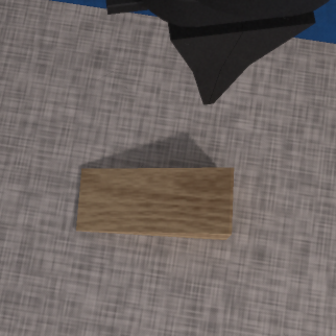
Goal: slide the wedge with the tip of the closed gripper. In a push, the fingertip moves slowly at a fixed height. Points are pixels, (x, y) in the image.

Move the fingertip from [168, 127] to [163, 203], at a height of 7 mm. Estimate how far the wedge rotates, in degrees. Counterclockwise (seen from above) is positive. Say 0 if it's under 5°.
18
